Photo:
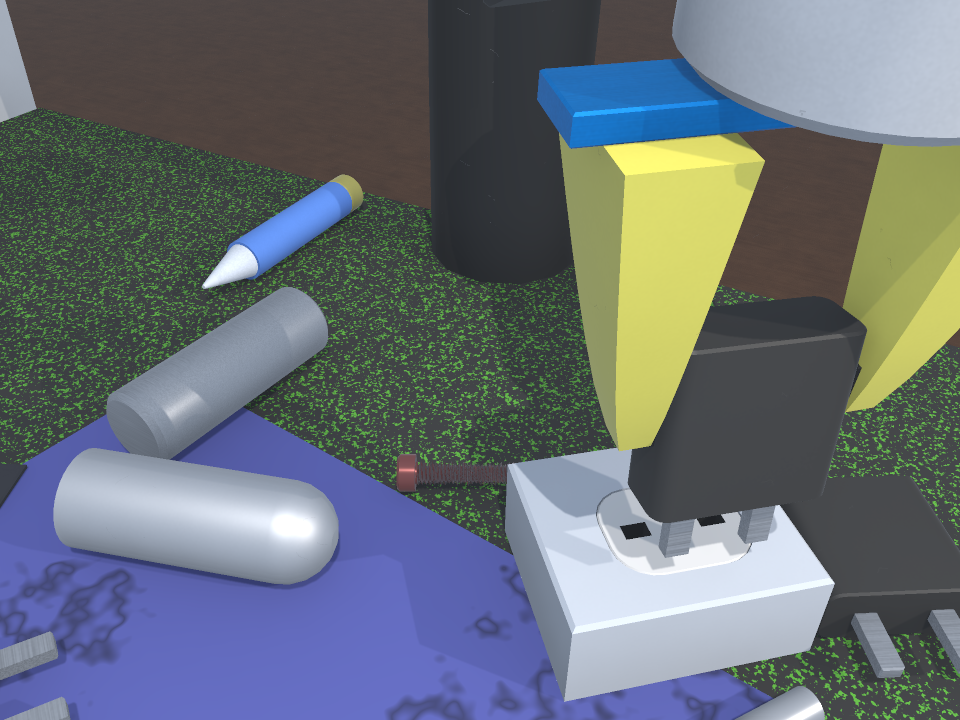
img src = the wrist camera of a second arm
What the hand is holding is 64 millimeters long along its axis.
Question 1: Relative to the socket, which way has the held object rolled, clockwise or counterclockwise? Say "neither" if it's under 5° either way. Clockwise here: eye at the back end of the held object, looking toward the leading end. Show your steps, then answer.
Across its leading end, its midline runs from [661, 554] to [762, 536]
Matched to the socket, that would run from [661, 553] to [763, 537]
So it's rolled about 1° counterclockwise
So: neither
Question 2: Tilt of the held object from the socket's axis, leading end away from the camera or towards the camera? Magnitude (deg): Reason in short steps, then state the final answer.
If it were straight, the held object would be seen about 44° from end-on
It's seen about 50° from end-on
Its back end leans 50 - 44 = 6° away from the camera, so its leading end points towards the camera
So: Towards, 6°
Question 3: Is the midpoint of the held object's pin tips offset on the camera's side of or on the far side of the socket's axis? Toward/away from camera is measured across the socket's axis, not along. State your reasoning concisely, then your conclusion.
Leading end at [712, 545], socket at [673, 524]
Gap along the axis ≈ 11.3 mm
Pushed straight in, it lands at [705, 574]
Its miss has a component of 40.4 px towards the camera
Scale that way ≈ 2.71 px/mm
Offset = 40.4 / 2.71 = 14.9 mm
So: Camera's side
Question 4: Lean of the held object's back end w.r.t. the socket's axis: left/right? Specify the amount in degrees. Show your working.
Leading end at [712, 545]
50 mm back along its center line: [746, 376]
If it were straight, that would be at [751, 389]
The difference has a component of 6.4 px left
At about 4.69 px/mm, that's 6.4 / 4.69 = 1.4 mm
Its back end leans asin(1.4 / 50) = 2° that way, so its leading end points right
So: Left, 2°
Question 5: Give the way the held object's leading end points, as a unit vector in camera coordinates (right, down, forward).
[-0.02, 0.86, 0.50]
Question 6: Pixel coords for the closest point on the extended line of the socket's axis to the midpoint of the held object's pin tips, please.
[678, 495]
